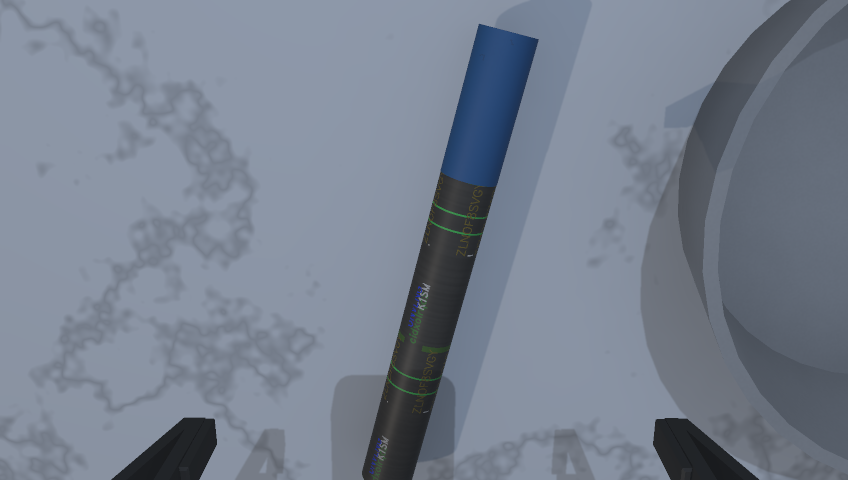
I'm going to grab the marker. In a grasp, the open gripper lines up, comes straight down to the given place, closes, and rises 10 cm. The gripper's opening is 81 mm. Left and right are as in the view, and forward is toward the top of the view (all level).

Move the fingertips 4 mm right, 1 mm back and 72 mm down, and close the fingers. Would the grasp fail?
Yes.
